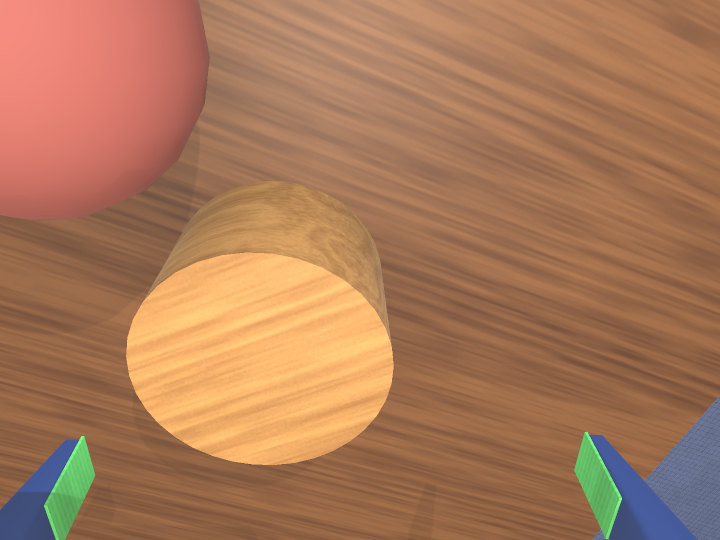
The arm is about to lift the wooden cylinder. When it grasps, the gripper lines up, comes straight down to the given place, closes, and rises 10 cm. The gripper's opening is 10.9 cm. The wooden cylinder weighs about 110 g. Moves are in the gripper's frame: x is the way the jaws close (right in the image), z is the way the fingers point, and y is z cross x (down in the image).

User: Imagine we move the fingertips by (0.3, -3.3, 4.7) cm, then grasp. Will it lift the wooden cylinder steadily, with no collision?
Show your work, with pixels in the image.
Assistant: Open fingertips: (143, 230) and (549, 232)
Their height above the table: 2.7 cm
Way in: clear.
The fingers overlap it by 2.2 cm from their tips.
They meet a corner or a slope.
That's too steep for friction to hold.
Answer: No

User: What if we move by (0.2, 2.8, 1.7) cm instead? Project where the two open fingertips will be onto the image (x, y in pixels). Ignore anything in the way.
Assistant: (142, 484) and (543, 479)

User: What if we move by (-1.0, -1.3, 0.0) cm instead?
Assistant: (27, 411) and (544, 407)

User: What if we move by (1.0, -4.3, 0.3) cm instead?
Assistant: (101, 276) and (666, 277)

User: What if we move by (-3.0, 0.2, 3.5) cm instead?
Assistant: (27, 366) and (426, 364)

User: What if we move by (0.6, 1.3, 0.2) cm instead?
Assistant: (129, 490) and (589, 485)

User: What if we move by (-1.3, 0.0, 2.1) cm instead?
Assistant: (70, 393) and (500, 390)
